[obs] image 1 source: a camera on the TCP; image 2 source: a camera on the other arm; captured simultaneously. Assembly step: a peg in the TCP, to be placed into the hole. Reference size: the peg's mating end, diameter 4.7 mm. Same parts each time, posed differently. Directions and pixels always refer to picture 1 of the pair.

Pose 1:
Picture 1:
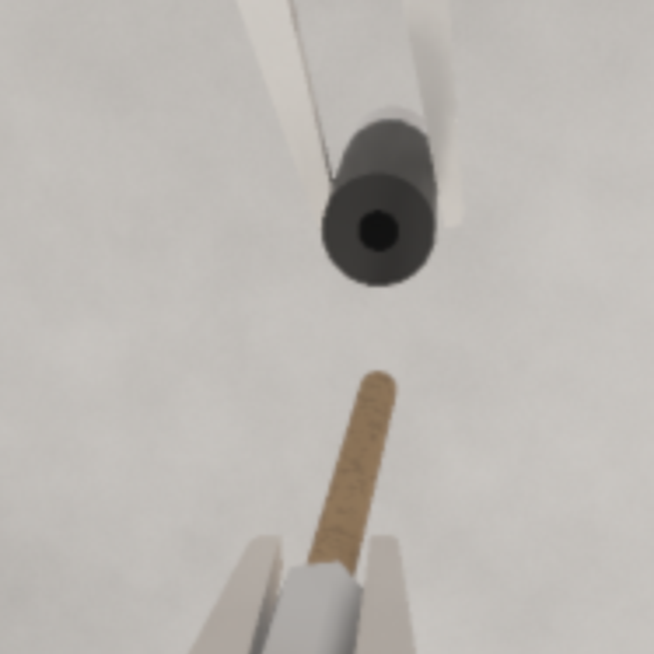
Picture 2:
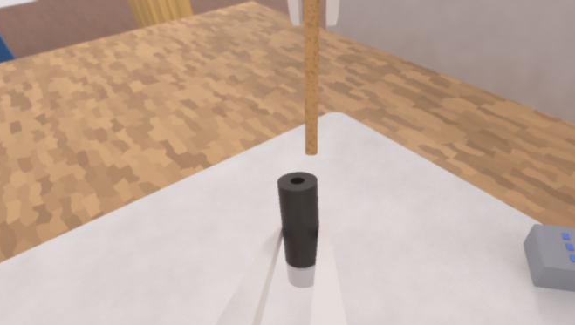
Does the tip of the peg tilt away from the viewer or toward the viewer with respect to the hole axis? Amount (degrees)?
1 deg toward
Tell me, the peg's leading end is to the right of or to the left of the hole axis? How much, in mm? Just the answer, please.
2.9 mm right
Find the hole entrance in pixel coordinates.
(378, 231)
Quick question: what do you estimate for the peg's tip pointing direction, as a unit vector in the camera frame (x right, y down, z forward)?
[0.08, -0.43, 0.90]

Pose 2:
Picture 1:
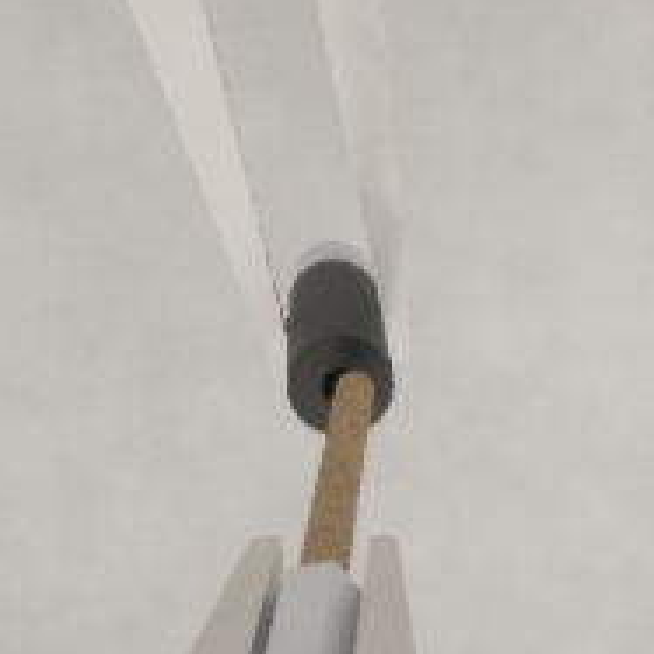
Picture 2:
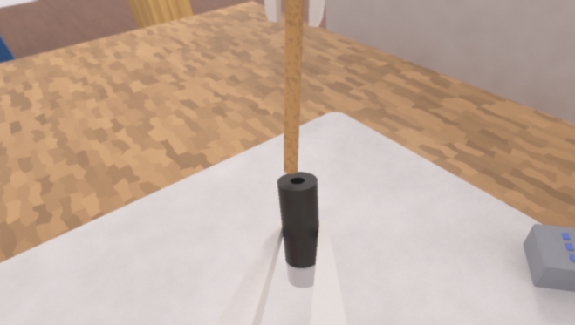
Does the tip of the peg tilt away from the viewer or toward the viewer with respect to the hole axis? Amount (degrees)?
1 deg away
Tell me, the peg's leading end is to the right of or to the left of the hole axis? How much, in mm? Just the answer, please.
1.8 mm right
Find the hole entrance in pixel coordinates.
(340, 386)
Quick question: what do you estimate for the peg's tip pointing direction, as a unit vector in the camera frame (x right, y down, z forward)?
[0.03, -0.43, 0.90]
